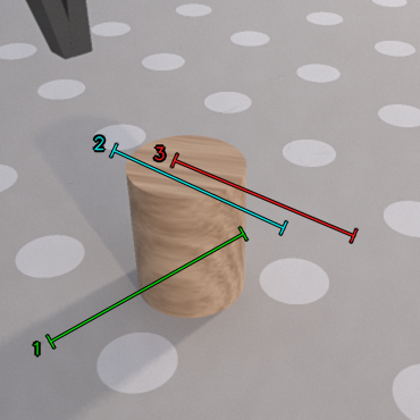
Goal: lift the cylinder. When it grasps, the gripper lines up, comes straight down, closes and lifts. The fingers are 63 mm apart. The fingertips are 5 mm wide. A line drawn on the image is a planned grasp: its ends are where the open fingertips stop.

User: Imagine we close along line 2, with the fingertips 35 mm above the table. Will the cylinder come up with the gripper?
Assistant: Yes
